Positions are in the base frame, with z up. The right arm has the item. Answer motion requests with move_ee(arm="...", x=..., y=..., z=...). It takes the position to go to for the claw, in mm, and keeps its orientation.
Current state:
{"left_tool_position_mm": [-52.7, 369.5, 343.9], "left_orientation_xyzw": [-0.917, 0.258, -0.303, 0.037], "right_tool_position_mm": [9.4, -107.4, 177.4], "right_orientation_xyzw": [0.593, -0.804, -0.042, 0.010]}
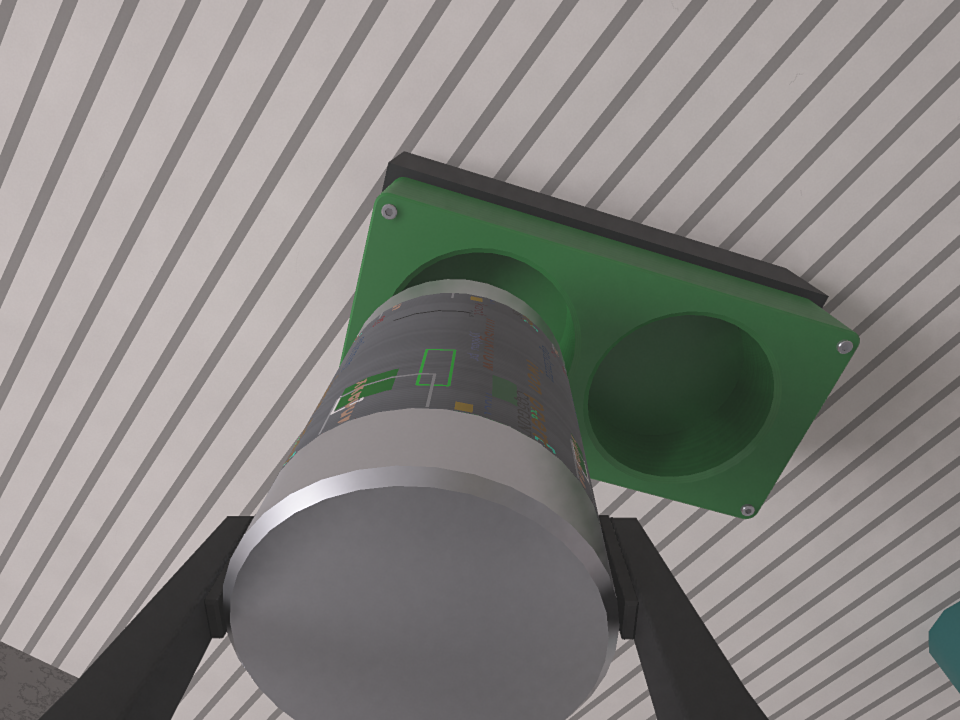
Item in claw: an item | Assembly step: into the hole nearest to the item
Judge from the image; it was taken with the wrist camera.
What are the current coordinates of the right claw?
[9.4, -107.4, 177.4]

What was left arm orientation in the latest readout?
[-0.917, 0.258, -0.303, 0.037]

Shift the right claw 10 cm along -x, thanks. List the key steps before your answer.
Now at [9.4, -107.4, 177.4]
Move by [-100.0, 0.0, 0.0]
x: 9.4 - 100.0 = -90.6
y: -107.4 + 0.0 = -107.4
z: 177.4 + 0.0 = 177.4
Answer: move_ee(arm="right", x=-90.6, y=-107.4, z=177.4)
